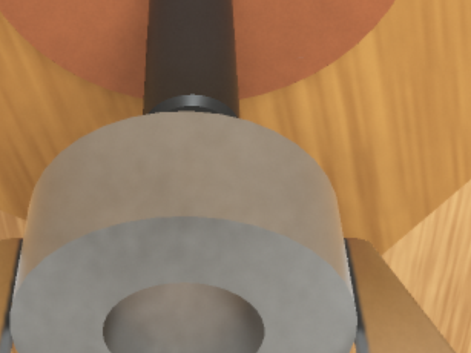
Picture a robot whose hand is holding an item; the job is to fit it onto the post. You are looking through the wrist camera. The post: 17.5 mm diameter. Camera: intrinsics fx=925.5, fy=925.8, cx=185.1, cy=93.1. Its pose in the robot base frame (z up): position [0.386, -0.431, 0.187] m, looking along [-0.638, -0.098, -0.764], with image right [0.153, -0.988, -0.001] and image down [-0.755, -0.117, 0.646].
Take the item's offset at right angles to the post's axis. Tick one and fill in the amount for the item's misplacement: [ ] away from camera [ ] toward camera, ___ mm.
Toward camera, 8.2 mm

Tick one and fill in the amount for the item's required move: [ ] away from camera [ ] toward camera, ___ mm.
Away from camera, 8.2 mm

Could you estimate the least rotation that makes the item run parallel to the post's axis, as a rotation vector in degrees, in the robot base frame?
[0, 0, 0]

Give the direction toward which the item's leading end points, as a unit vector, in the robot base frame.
[-0.01, 0.00, -1.00]

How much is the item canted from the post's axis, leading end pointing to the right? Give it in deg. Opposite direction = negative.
0

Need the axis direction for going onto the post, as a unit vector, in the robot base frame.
[0.00, 0.00, -1.00]

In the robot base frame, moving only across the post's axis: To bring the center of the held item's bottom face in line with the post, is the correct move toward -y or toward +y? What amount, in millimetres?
2.5 mm -y

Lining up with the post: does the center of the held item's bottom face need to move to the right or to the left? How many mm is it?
1.2 mm right

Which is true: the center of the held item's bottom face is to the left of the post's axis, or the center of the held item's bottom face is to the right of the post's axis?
Left

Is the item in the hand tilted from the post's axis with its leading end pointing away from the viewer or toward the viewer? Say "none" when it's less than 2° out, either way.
none
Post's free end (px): (191, 137)
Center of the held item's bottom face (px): (183, 226)
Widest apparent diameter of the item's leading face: 310 px
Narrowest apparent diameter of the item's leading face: 209 px
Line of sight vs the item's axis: 48°
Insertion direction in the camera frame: [0.00, -0.65, 0.76]
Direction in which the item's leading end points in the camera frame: [0.00, -0.64, 0.77]
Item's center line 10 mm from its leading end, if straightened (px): (183, 281)
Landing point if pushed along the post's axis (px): (184, 102)
